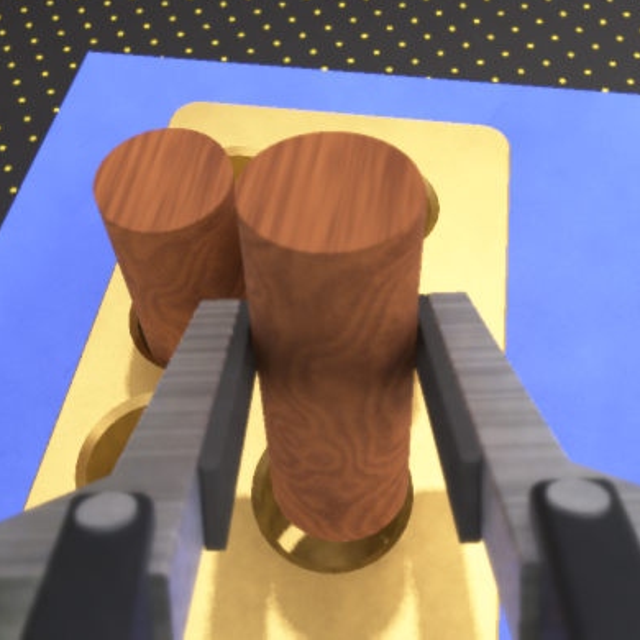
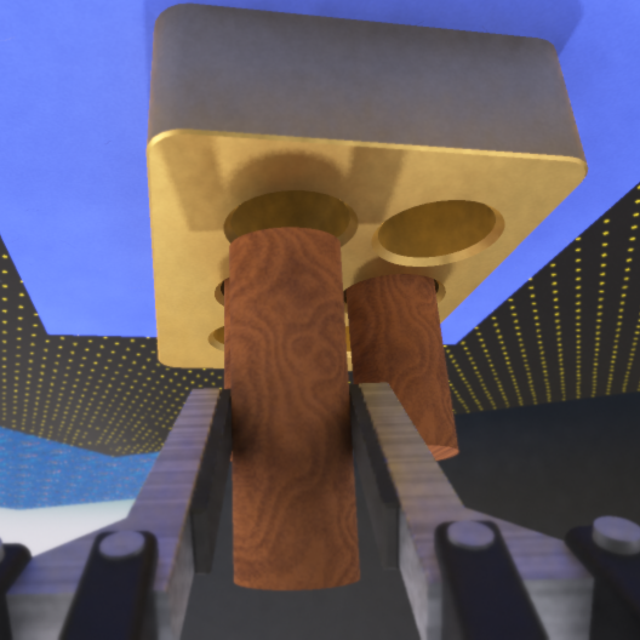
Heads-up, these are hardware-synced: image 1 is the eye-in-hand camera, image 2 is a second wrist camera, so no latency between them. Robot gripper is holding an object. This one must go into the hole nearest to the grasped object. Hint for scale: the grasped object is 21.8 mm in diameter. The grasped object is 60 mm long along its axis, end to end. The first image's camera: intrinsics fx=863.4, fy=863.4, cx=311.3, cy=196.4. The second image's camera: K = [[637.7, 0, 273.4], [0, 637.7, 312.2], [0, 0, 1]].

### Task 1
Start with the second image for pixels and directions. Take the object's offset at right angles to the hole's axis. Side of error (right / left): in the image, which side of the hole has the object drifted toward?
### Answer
Left
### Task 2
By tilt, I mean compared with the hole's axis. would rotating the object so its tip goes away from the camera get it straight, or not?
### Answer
yes
